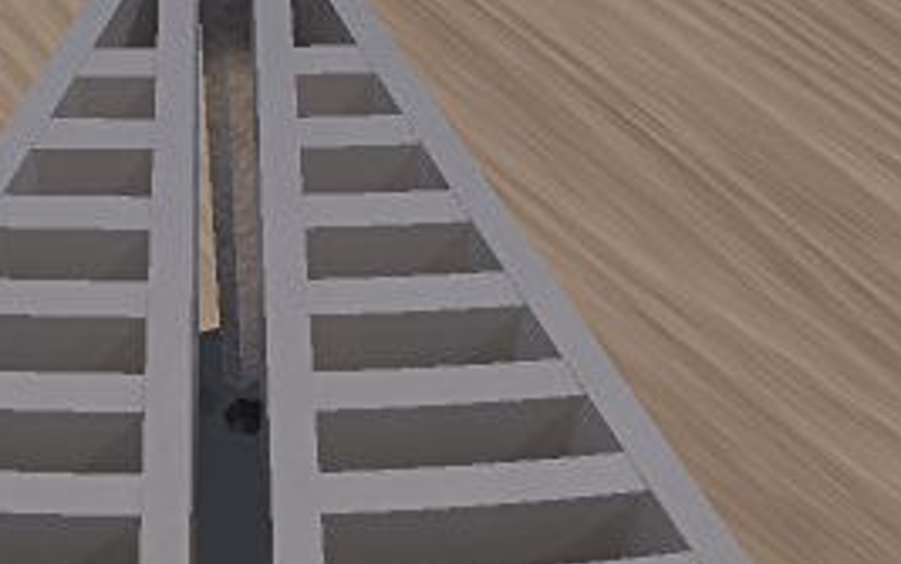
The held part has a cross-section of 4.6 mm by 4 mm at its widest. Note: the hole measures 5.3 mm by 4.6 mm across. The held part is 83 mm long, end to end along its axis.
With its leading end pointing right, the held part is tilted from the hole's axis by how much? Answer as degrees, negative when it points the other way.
+1.1

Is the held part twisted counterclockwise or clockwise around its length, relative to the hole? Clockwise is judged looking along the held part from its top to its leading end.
clockwise

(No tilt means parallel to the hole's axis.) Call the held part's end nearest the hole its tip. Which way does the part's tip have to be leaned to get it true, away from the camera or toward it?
Toward

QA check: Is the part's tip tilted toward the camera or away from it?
The tip is tilted 4.0° away from the camera.

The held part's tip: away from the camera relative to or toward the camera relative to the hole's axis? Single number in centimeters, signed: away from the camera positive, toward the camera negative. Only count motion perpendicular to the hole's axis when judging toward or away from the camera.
+0.05

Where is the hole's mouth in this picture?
(245, 414)

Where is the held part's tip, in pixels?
(241, 372)

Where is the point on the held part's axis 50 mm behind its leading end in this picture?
(230, 116)

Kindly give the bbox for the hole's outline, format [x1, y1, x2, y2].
[224, 396, 267, 432]

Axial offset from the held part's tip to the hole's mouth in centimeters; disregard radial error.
0.91 cm

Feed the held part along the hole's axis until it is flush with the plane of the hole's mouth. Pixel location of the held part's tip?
(241, 410)

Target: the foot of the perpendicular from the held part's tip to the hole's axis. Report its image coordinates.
(245, 376)
